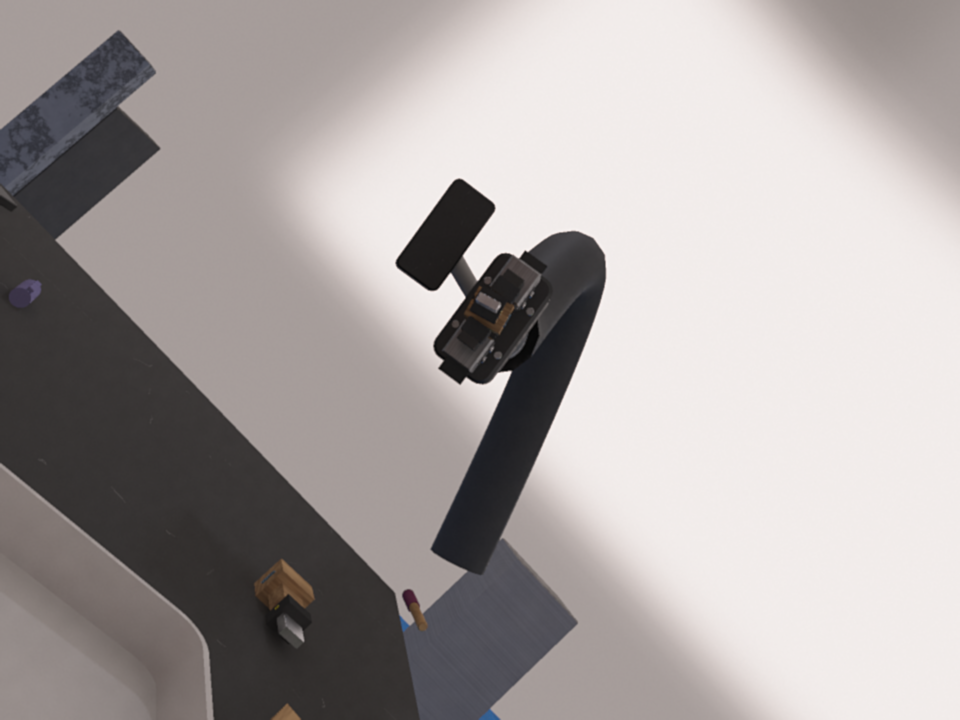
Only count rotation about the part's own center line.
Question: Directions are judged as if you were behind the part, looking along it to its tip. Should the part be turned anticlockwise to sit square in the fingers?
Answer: Yes

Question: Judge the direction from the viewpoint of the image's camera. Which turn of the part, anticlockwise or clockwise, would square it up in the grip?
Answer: Clockwise

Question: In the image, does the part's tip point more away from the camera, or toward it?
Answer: Toward
